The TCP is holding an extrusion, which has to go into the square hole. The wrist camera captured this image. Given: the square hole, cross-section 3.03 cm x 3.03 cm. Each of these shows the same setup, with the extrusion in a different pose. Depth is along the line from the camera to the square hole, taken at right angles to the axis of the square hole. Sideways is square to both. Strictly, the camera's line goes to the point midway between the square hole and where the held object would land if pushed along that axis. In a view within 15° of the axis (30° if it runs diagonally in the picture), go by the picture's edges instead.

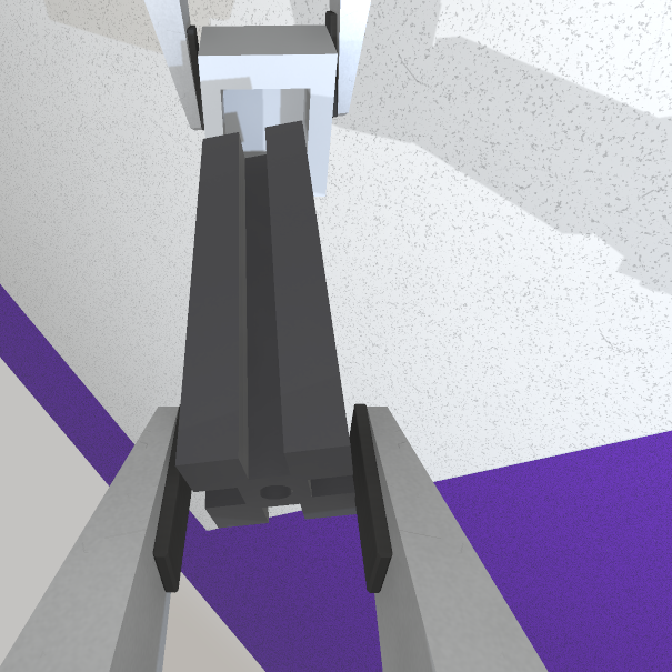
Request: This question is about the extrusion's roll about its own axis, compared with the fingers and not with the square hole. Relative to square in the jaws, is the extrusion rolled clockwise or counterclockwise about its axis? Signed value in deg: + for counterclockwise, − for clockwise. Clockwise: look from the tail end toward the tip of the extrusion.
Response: 10

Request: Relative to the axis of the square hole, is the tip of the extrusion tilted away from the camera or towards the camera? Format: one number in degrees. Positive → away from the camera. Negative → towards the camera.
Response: -5

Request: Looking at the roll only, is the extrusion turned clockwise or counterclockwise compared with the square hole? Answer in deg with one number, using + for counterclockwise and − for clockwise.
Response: 10

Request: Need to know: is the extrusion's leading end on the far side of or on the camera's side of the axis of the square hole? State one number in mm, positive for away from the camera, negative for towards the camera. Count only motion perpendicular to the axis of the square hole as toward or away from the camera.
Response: -0.2

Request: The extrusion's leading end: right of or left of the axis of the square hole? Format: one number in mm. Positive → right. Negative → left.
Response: -2.6

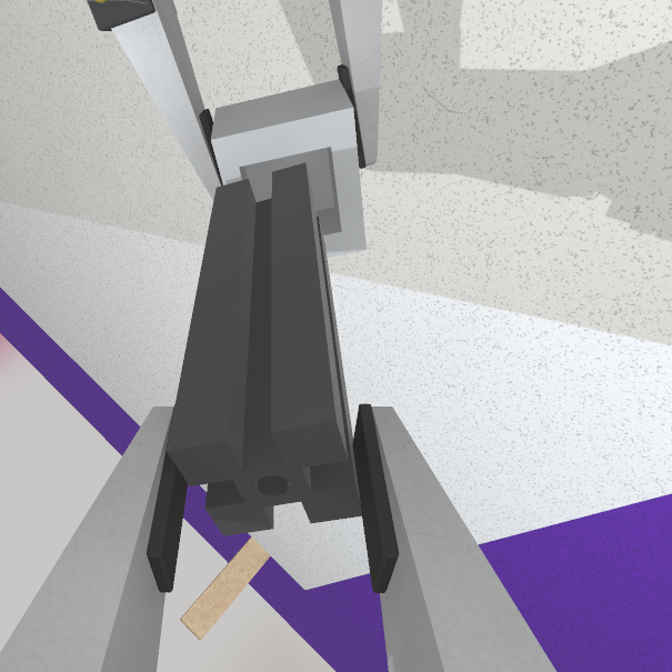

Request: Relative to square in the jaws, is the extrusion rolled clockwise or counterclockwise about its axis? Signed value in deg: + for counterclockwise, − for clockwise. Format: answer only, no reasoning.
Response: 16

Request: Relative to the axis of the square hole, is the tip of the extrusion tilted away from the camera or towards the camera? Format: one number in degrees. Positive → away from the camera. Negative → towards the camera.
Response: 0

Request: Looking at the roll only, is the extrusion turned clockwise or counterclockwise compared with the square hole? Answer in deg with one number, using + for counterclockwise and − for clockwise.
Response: 4

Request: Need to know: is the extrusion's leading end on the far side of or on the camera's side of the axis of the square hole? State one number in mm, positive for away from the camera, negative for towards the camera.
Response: 2.8

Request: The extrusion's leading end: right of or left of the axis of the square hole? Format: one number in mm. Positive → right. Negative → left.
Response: -7.4

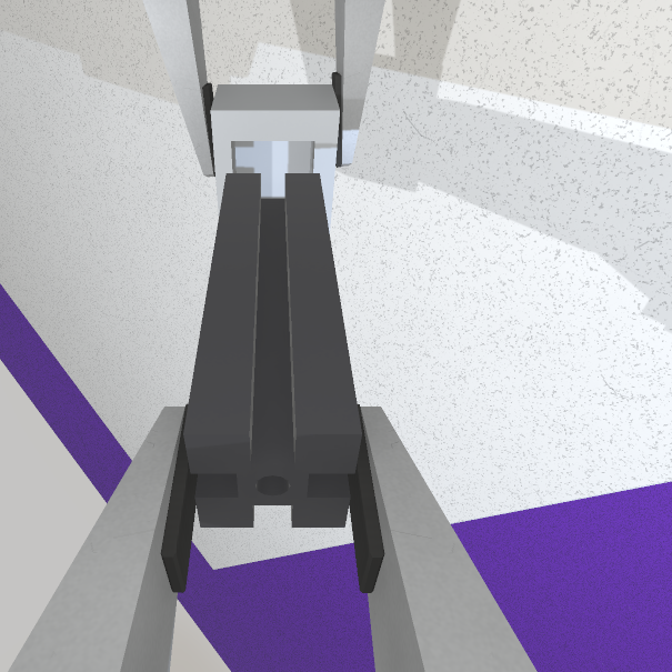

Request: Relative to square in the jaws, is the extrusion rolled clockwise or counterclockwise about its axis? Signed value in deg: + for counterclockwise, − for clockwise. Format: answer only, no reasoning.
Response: 0

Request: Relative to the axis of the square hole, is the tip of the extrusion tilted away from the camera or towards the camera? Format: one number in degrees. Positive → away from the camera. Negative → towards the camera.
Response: 0

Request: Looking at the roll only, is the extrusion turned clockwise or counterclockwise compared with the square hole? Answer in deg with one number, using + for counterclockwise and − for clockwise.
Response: 0

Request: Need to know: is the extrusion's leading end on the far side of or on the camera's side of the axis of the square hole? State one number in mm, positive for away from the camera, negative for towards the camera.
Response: 0.0

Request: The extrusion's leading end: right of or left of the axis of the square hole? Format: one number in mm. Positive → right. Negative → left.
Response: 0.0

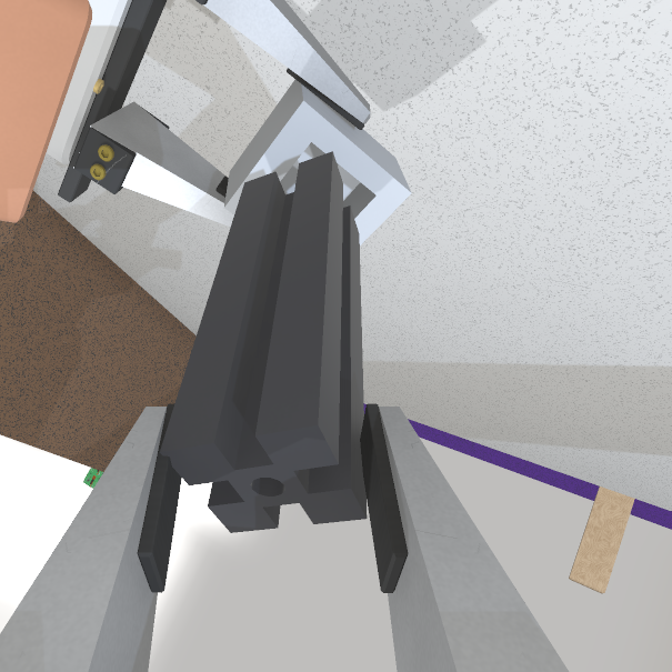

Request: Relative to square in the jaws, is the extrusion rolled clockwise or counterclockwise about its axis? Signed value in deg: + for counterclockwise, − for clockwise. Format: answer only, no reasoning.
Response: 22

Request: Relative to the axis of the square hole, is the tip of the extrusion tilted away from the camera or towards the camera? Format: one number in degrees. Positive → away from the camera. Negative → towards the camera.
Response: -1

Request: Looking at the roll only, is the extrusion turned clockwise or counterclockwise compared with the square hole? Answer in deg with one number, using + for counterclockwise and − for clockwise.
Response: -31

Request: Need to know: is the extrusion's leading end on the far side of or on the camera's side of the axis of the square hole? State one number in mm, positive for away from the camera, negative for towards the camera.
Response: -5.0

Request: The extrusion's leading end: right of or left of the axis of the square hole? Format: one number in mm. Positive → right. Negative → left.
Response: -4.6

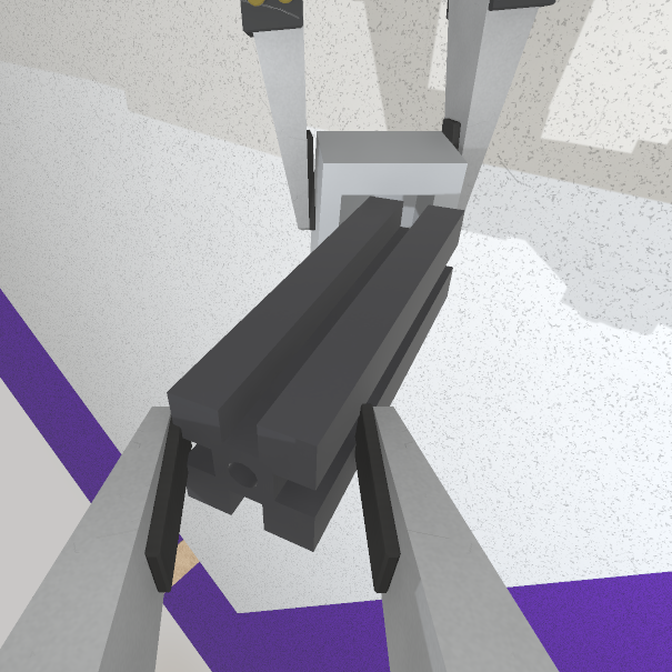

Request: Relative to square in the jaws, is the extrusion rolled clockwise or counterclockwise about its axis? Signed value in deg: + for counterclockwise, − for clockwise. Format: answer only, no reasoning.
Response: 2

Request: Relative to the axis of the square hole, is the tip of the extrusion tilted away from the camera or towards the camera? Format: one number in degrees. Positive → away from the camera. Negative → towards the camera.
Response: 15

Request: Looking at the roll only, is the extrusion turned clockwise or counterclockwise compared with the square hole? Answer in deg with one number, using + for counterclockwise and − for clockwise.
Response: 2

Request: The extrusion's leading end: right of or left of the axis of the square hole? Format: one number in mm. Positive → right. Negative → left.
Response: 7.3

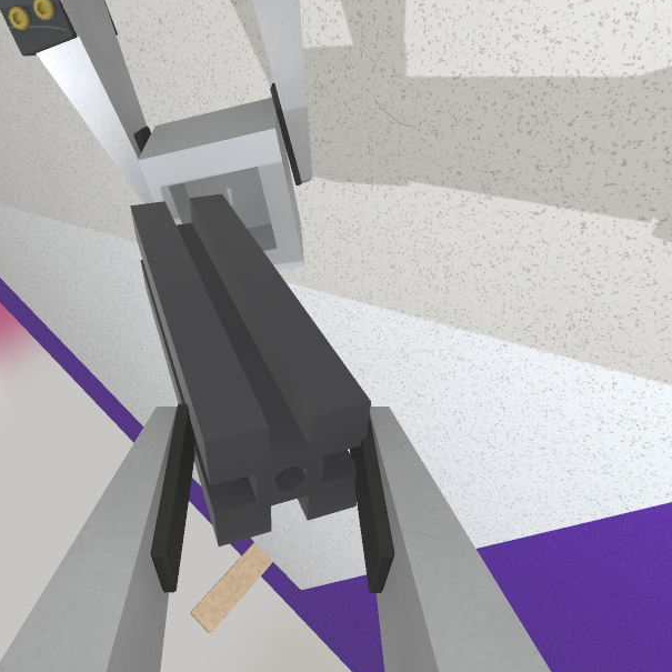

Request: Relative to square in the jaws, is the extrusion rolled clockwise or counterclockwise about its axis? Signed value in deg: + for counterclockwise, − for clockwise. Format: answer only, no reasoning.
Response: 1

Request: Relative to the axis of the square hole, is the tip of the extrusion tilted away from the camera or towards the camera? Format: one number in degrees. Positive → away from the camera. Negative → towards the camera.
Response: 9

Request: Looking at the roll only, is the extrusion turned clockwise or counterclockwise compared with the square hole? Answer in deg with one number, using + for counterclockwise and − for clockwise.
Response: -13

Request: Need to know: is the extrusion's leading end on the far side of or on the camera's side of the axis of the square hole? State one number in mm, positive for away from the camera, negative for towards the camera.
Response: 8.9

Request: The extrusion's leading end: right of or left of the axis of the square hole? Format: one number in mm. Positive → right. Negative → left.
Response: -12.4
